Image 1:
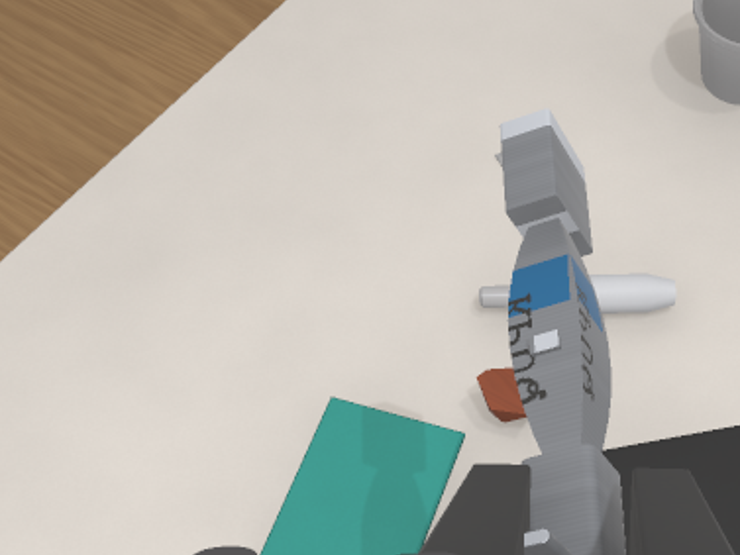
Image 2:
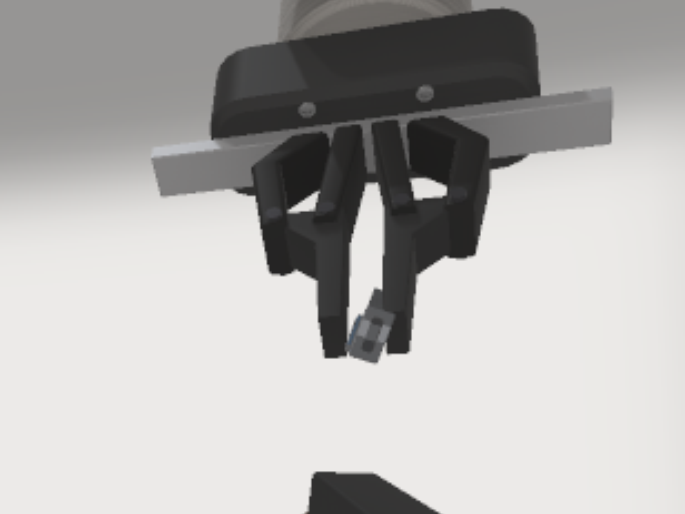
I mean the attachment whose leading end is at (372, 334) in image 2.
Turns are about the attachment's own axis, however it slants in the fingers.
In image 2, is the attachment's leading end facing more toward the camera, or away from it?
toward

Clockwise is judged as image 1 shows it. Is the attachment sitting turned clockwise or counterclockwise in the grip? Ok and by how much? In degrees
counterclockwise, 22°

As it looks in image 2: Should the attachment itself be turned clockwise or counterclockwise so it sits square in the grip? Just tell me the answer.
counterclockwise

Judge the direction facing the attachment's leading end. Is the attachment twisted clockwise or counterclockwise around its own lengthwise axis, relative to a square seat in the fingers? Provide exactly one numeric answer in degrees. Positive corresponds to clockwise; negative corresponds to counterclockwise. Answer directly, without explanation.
22

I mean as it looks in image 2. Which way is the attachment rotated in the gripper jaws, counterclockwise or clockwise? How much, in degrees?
clockwise, 22°
